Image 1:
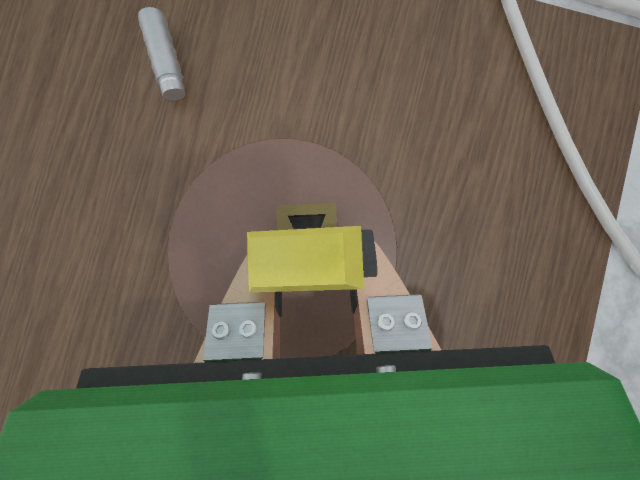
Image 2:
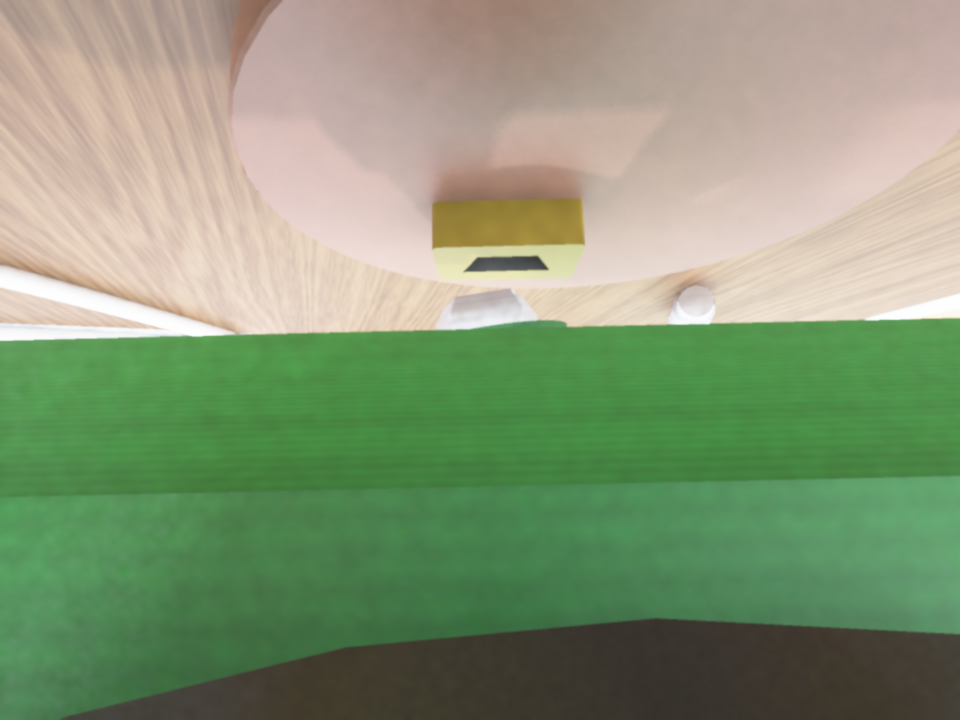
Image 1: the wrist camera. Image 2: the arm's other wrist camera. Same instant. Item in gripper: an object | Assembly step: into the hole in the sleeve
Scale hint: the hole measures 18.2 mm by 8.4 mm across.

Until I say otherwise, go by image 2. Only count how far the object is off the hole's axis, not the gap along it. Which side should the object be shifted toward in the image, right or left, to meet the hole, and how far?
Right, 5 mm

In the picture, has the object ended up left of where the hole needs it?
Yes

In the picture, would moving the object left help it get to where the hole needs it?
No

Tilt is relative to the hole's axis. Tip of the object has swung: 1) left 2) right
1

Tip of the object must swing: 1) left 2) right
2

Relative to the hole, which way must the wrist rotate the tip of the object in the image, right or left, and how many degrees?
Right, 8 degrees

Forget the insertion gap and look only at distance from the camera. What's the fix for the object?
Move it away from the camera.

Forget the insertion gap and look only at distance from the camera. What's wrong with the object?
Too close to the camera.

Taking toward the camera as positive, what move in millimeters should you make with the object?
-17 mm
